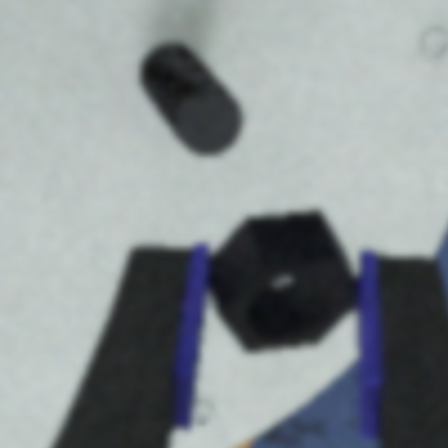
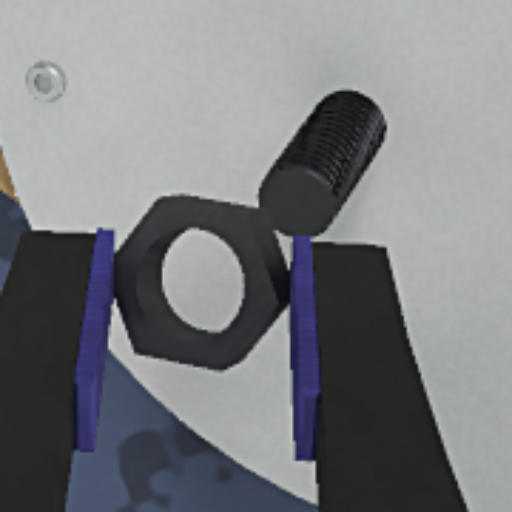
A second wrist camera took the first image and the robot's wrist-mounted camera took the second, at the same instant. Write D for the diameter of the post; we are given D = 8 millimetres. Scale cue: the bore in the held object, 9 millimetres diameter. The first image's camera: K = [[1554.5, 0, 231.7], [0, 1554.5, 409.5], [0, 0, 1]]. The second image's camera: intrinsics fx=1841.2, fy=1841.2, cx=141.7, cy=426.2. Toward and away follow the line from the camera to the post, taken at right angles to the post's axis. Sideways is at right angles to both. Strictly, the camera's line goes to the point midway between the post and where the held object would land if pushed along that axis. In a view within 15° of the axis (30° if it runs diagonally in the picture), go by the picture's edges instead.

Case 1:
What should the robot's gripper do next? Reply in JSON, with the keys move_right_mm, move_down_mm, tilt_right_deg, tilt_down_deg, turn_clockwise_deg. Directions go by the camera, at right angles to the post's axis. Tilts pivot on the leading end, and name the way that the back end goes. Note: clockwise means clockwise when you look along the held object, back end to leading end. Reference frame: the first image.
{"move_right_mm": 0.2, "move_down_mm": -5.0, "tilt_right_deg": 1, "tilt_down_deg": -24, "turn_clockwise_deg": 0}
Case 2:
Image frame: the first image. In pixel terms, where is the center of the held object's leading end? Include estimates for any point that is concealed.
(274, 255)
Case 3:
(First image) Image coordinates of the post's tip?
(210, 124)
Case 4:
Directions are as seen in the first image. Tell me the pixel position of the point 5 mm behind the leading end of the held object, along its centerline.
(286, 294)
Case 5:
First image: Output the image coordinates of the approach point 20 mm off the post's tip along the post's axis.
(264, 192)
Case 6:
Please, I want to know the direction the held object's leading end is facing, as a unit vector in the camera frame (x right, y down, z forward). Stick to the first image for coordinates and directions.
[-0.23, -0.79, 0.56]
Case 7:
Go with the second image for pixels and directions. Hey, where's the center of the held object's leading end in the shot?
(213, 277)
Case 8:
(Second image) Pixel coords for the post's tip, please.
(295, 203)
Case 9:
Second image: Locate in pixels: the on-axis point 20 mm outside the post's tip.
(226, 305)
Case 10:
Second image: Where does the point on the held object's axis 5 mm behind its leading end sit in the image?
(196, 282)
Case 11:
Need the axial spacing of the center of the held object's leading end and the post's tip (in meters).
0.024
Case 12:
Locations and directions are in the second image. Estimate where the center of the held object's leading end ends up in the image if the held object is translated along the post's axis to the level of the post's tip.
(299, 156)
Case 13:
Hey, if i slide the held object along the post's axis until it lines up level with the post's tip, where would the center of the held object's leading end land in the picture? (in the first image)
(209, 168)
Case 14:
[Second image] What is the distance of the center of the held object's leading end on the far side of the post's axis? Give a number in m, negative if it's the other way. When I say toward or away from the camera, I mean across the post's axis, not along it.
-0.004
